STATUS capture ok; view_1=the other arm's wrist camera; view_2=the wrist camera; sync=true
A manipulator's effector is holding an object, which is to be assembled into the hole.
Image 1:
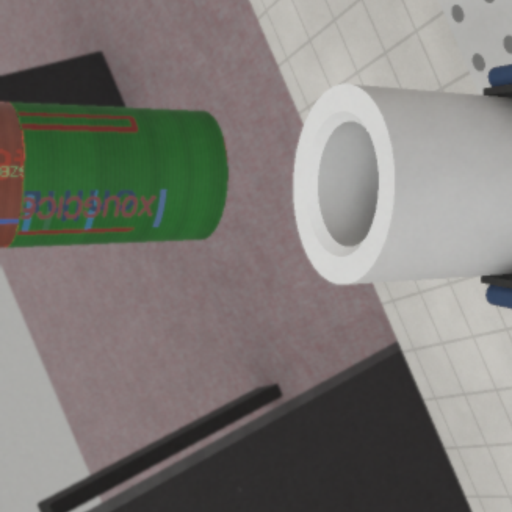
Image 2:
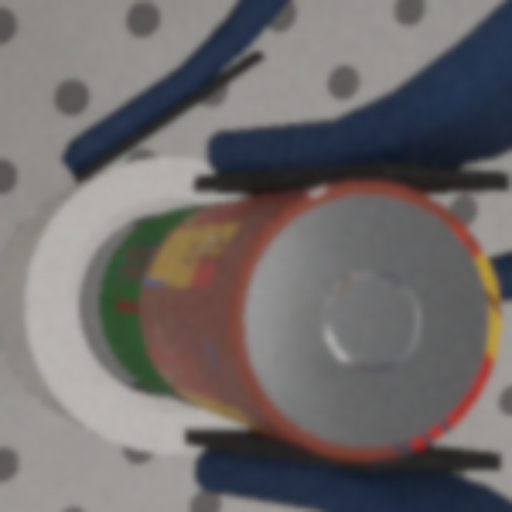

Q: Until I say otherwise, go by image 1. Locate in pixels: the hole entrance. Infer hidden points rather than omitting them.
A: [340, 183]

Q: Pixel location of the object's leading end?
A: [203, 175]

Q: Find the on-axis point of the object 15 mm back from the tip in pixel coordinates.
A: [94, 175]

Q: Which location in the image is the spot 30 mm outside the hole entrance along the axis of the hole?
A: [145, 181]

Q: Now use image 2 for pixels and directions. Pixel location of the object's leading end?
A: [194, 303]

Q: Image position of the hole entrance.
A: [173, 305]

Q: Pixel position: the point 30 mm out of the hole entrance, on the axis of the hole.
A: [226, 306]

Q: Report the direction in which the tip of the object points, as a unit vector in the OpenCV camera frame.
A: [-0.20, 0.02, 0.98]

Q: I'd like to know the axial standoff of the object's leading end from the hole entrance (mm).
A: 21 mm

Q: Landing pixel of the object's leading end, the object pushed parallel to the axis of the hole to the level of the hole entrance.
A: [160, 302]

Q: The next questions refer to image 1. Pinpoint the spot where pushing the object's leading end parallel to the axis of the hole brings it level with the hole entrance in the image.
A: [336, 177]

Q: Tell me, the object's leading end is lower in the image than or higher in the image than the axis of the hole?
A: Higher

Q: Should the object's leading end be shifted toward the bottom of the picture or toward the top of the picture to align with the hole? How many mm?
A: Down, 1 mm

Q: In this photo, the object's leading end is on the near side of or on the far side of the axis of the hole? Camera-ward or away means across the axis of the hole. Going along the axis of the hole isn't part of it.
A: Far side

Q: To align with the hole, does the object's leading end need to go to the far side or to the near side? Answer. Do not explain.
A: Near side

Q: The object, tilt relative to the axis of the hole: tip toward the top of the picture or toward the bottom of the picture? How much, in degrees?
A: Up, 1°
